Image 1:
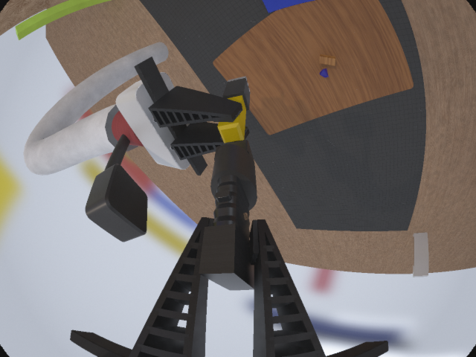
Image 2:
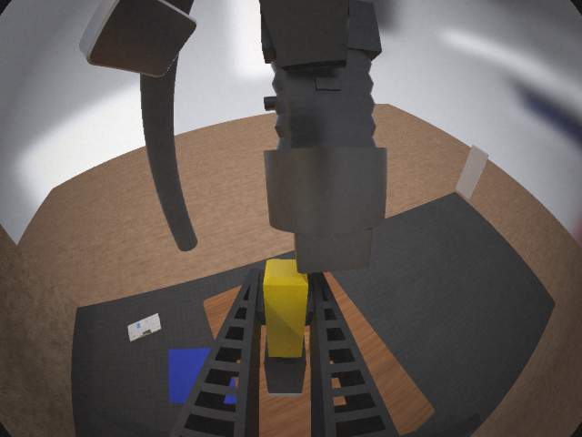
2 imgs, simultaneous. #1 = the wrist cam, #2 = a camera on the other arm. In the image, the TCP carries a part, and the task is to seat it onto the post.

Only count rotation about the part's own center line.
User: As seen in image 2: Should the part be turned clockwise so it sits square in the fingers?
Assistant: yes
